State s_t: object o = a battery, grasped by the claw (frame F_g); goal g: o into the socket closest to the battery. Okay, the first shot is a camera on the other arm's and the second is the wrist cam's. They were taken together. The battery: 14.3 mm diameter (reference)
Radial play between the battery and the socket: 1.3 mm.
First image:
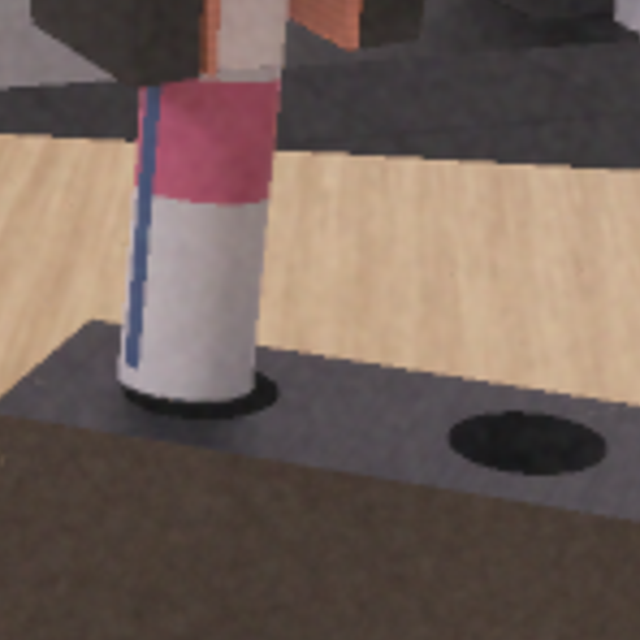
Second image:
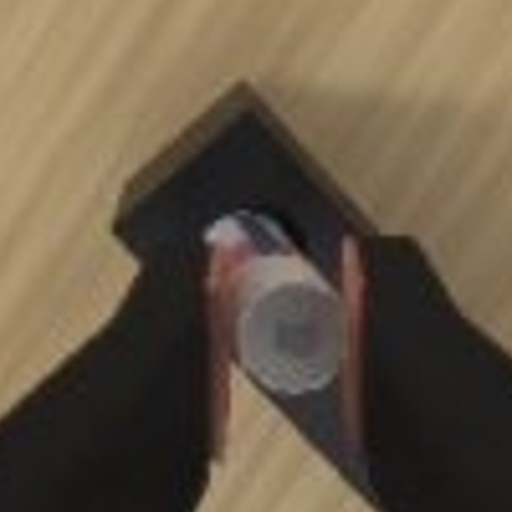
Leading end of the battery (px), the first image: (185, 384)
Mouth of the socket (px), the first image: (201, 389)
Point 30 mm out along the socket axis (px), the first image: (210, 119)
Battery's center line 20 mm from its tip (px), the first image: (201, 201)
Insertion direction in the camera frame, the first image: [-0.06, 0.92, 0.40]
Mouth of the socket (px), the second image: (254, 253)
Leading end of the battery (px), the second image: (242, 256)
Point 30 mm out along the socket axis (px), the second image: (262, 311)
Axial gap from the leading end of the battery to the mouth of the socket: 1.0 mm
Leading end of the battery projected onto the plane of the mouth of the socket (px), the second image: (242, 254)
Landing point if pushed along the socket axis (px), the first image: (185, 392)
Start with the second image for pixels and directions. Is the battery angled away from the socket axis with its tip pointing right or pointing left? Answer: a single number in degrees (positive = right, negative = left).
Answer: -6
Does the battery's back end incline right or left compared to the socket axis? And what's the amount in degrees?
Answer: 6° right
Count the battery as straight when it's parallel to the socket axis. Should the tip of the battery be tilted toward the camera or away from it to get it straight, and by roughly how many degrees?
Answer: Toward the camera, 4°
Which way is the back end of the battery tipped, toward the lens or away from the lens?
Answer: Toward the lens
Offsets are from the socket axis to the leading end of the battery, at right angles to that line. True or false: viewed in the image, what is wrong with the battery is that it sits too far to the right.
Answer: False
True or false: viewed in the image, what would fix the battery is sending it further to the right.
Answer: True
